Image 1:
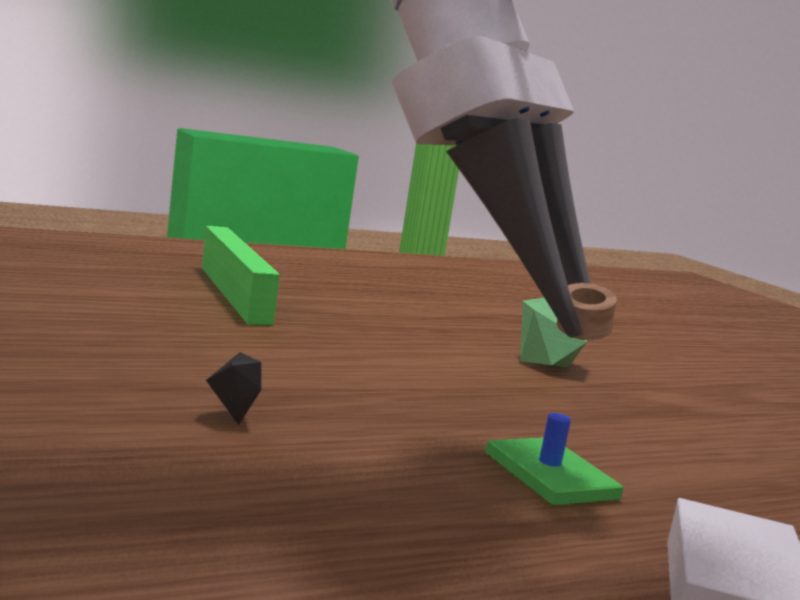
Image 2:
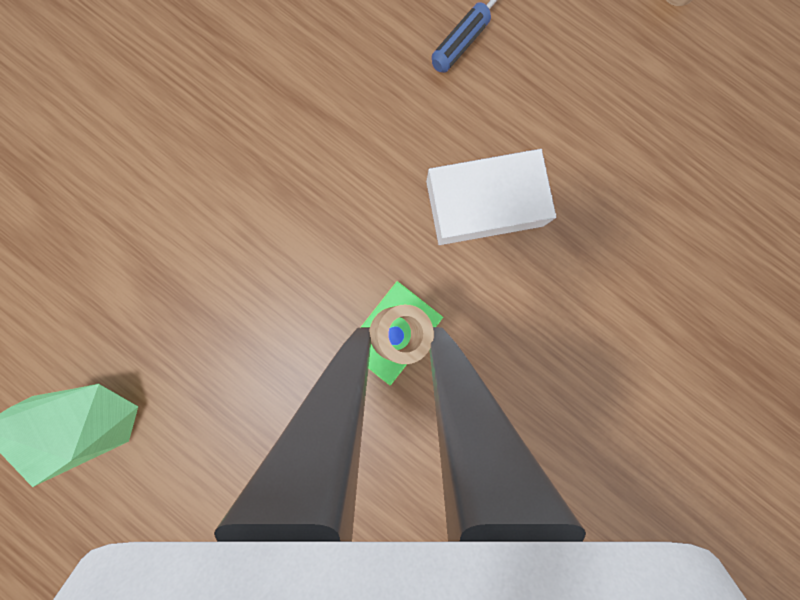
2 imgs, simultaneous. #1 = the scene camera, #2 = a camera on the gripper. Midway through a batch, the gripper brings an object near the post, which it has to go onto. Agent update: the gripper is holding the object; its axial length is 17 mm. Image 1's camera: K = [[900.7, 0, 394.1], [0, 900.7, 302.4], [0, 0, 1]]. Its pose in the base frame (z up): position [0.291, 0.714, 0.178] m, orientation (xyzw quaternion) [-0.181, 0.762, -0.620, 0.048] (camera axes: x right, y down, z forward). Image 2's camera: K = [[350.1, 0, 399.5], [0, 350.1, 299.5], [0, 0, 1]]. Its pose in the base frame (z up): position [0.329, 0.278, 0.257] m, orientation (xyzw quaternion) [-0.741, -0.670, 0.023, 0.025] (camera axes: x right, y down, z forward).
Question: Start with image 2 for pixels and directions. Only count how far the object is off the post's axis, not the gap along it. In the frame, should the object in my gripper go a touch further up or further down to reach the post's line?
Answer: down
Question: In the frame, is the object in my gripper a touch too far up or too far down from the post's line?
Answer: up
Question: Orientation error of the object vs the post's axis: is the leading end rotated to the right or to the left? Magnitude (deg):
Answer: Left, 17.4 deg
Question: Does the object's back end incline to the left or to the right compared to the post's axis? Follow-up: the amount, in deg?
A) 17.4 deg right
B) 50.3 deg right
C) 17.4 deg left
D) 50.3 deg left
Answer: A
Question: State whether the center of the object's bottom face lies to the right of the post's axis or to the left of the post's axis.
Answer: Right
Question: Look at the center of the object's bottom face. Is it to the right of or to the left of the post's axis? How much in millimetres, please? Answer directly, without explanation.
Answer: Right, 1 mm
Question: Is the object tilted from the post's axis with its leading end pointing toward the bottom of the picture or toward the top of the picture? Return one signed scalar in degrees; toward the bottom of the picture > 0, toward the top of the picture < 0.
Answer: +0.3
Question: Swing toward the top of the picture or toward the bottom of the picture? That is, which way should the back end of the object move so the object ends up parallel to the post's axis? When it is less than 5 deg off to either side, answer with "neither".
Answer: neither
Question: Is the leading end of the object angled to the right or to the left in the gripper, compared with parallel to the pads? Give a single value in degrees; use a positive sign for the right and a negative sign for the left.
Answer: -17.4
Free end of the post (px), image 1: [559, 417]
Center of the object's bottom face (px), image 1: [584, 326]
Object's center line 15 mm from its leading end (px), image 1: [587, 299]
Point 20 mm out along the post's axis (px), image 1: [567, 379]
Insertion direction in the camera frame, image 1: [-0.15, 0.96, 0.23]
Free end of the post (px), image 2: [394, 335]
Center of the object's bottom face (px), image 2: [395, 333]
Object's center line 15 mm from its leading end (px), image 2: [404, 334]
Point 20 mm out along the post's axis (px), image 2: [394, 337]
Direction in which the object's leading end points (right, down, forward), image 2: [-0.30, 0.07, 0.95]
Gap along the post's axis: 49 mm
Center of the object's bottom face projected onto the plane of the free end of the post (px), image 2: [396, 331]
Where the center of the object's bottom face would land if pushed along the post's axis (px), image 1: [564, 419]
